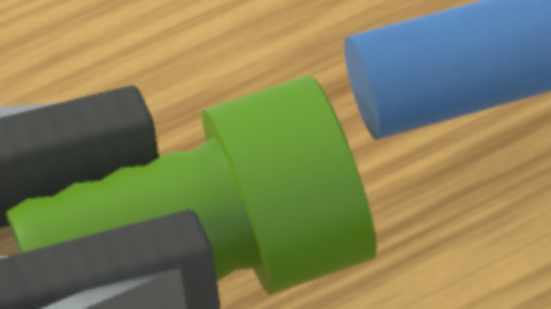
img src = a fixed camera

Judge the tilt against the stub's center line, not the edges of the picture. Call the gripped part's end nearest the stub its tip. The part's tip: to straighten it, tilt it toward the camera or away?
Away, by 2°.
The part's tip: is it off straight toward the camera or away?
Toward, by 2°.
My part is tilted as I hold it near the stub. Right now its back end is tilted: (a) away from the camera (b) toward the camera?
a
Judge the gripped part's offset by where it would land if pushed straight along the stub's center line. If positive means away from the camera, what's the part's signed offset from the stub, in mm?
+3.5 mm
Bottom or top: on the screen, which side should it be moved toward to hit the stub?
top
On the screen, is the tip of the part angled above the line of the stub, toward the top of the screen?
Yes
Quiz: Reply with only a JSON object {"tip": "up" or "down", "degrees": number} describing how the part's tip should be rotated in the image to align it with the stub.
{"tip": "down", "degrees": 3}
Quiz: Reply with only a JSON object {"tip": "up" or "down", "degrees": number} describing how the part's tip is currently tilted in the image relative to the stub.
{"tip": "up", "degrees": 3}
